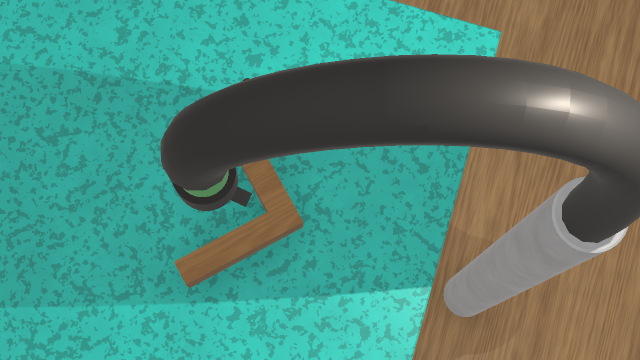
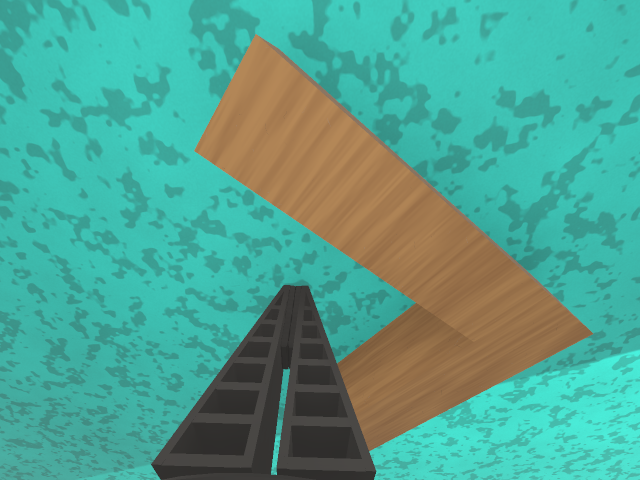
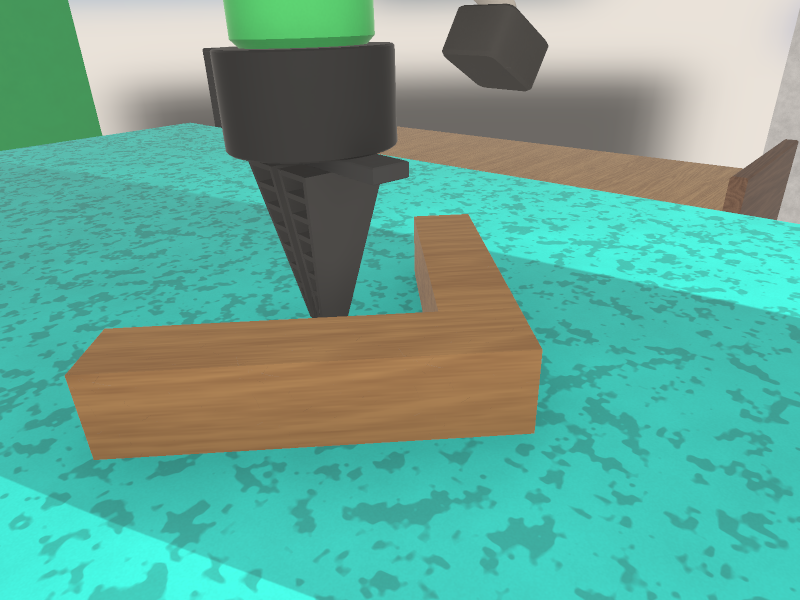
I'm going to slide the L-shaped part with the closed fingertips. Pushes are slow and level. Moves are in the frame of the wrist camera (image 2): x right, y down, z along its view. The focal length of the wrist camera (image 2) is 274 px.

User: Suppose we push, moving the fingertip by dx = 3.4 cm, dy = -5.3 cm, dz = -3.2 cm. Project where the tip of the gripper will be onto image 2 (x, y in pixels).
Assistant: [385, 163]

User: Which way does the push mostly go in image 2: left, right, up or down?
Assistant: up

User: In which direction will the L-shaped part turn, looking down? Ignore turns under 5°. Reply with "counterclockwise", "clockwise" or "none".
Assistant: clockwise

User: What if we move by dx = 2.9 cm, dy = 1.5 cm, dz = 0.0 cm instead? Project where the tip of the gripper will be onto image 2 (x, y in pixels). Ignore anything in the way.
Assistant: [359, 328]
